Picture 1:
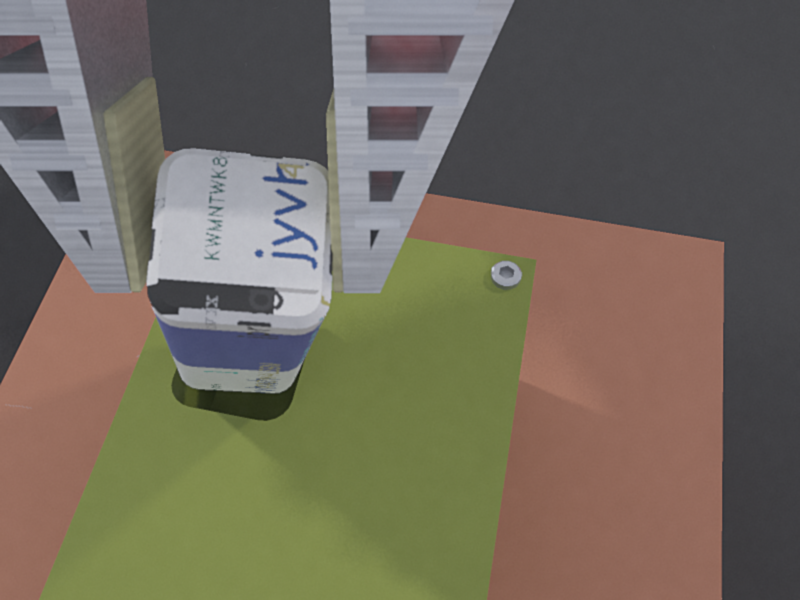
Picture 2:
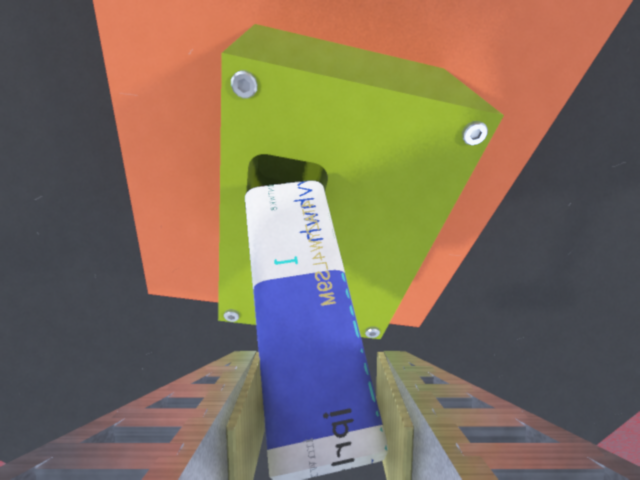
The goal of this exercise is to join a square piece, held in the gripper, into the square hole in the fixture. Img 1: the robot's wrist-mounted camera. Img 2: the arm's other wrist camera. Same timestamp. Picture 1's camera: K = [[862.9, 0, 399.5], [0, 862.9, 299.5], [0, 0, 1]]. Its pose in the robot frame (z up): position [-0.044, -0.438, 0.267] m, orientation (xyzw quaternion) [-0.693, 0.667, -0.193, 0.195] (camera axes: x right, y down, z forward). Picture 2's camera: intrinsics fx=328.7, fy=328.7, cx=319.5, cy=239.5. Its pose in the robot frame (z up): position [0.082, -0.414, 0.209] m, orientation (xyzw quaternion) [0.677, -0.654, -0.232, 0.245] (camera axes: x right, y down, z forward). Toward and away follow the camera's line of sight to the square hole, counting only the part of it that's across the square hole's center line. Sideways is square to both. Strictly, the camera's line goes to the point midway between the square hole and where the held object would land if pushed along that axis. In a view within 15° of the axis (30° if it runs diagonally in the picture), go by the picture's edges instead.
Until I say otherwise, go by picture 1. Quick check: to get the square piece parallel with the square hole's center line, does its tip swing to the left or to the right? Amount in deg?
3° right

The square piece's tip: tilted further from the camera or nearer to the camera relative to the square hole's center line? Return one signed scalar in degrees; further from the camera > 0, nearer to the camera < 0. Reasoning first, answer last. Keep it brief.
Tip at (240,335)
50 mm back along its center line: (243,260)
If it were straight, that would be at (183,146)
The difference has a component of 109.3 px nearer to the camera
At about 6.14 px/mm, that's 109.3 / 6.14 = 17.8 mm
Its rear end leans asin(17.8 / 50) = 21° that way, so its tip points further from the camera
=> 21

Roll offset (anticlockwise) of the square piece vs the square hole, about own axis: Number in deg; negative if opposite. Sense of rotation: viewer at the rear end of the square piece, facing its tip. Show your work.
Across its tip, its midline runs from (189,332) to (290,338)
Matched to the square hole, that would run from (191,322) to (288,348)
So it's rolled about 12° anticlockwise
=> 12

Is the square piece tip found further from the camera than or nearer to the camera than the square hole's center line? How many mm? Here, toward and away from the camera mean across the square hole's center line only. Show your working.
Picture 1: tip at (240,335), square hole at (242,358)
Picture 2: tip at (285,205), square hole at (285,193)
Let g be the gap along the axis, d the offset away from picture 1's camera, and s the offset to the right in picture 1
s ≈ 0.9 mm
In picture 1 it looks 4.1 mm out along the axis: 0.49 g + 0.87 d = 4.1
In picture 2 it looks 3.3 mm out along the axis: 0.53 g - 0.73 d - 0.44 s = 3.3
Solving: g = 7.6 mm, d = 0.4 mm
=> 0.4 mm further
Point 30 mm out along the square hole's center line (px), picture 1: (214,268)
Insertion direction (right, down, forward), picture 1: [-0.01, 0.53, 0.85]
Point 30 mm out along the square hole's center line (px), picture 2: (275,263)
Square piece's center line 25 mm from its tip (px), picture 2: (299,288)
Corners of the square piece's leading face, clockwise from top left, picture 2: (248,188), (318,179), (316,220), (257,228)
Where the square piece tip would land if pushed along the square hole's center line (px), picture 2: (287,191)
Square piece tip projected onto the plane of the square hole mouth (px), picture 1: (246,355)

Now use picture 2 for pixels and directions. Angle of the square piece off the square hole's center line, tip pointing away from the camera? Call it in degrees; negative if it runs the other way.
-17

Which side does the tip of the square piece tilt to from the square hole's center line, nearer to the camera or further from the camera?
Nearer
